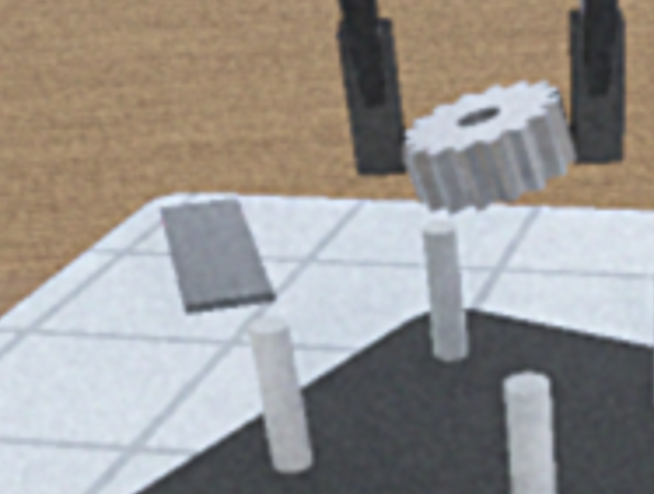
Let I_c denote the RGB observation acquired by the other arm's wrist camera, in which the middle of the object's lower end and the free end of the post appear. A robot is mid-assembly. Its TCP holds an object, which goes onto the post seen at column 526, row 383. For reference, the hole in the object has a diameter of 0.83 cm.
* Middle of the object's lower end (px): (498, 176)
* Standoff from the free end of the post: 25 mm
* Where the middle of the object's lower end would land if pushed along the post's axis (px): (507, 309)
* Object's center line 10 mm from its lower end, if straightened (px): (494, 118)
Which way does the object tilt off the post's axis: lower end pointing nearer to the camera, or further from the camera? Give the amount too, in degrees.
Further, 1 degree
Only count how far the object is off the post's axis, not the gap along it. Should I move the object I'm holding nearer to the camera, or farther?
I should move it nearer.
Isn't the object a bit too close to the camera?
No
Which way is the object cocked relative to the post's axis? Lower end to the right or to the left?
Right
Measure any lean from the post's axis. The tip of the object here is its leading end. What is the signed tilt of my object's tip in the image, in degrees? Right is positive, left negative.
14°
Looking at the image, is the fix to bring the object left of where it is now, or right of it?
The fix is to bring it right.
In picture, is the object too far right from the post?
No
